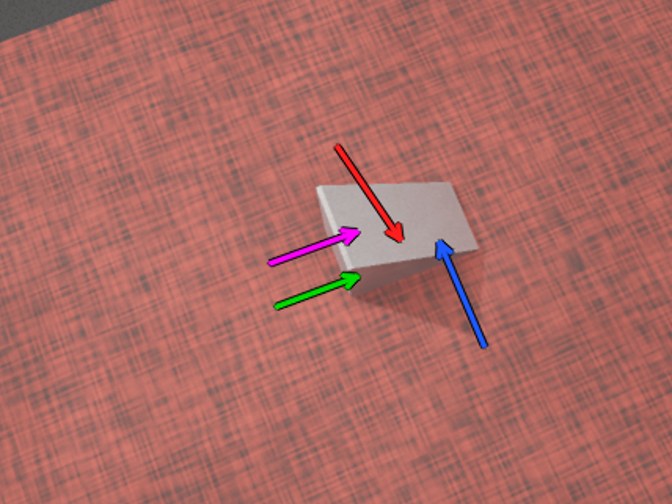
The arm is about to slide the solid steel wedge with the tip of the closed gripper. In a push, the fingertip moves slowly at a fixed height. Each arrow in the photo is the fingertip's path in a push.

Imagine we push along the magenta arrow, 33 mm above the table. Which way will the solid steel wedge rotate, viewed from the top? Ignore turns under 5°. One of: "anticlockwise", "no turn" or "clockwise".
no turn

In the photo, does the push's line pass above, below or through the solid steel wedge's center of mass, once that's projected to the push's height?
Through it

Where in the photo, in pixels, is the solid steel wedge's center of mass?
(383, 235)

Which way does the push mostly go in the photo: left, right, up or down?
right

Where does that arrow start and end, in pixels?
From (270, 263) to (356, 232)
